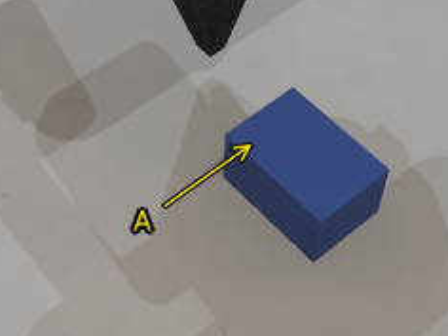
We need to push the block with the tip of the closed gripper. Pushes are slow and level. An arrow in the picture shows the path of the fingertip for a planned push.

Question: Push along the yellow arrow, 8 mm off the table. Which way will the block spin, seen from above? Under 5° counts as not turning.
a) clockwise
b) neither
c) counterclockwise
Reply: a
